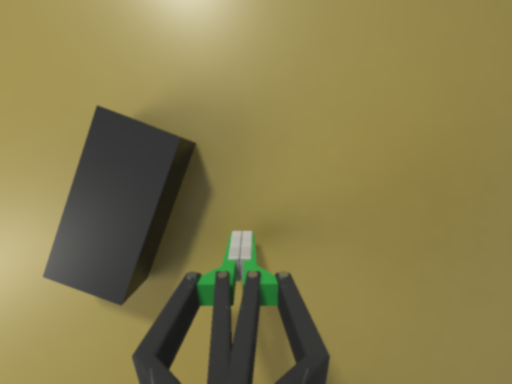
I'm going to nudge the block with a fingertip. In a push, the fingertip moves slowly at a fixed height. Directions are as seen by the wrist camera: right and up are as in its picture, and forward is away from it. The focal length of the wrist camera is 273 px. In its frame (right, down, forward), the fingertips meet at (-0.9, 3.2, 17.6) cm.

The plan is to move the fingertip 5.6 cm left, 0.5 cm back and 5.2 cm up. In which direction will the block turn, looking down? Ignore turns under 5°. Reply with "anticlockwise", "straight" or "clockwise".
anticlockwise
